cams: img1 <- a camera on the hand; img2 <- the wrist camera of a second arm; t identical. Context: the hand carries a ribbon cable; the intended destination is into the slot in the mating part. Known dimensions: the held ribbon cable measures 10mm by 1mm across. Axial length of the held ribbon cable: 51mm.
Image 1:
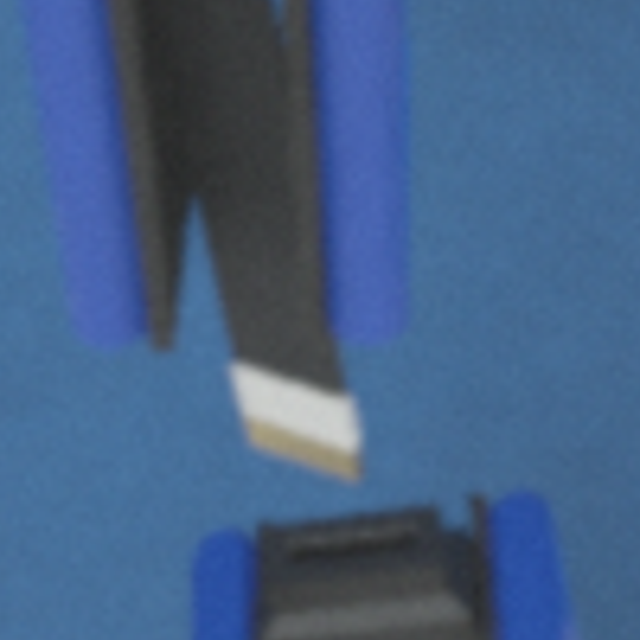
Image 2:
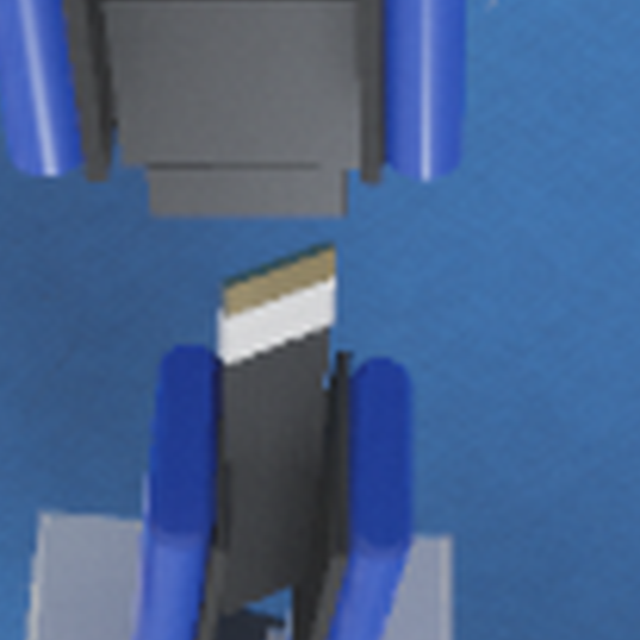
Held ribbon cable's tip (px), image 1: [307, 458]
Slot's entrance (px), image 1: [351, 544]
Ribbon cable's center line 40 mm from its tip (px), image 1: [230, 97]
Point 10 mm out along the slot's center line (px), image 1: [329, 481]
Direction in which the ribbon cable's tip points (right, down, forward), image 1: [0.06, 0.68, 0.73]
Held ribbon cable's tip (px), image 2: [279, 263]
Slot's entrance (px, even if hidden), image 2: [251, 188]
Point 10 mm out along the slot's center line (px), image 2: [257, 278]
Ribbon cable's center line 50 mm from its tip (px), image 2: [269, 589]
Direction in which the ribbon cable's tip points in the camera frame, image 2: [0.08, -0.69, -0.72]
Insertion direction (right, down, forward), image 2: [0.02, -0.75, -0.66]
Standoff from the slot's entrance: 10.5 mm
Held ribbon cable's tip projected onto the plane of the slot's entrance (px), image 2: [274, 169]
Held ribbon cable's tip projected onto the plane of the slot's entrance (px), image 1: [331, 525]

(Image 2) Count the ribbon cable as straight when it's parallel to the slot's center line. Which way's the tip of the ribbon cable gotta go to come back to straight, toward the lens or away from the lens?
Away

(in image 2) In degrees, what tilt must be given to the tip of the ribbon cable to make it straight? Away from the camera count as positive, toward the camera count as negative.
+5°

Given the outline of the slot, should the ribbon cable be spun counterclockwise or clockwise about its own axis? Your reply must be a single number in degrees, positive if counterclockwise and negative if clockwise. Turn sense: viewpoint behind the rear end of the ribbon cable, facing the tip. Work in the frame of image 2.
29

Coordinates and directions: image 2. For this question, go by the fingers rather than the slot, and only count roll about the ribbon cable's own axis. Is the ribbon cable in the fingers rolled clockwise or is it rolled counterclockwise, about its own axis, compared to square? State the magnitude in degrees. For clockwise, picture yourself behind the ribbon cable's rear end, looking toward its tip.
Clockwise, 27 deg

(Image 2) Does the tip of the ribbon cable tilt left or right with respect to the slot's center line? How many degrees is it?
Right, 3 deg

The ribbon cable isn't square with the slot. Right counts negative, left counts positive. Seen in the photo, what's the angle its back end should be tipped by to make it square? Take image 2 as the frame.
-3°

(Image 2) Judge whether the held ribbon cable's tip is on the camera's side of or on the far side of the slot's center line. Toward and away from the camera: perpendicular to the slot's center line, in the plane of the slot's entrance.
Far side

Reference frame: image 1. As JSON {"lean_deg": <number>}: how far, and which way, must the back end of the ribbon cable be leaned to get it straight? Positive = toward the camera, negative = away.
{"lean_deg": 4}

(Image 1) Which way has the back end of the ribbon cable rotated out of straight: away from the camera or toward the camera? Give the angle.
Away from the camera, 4°
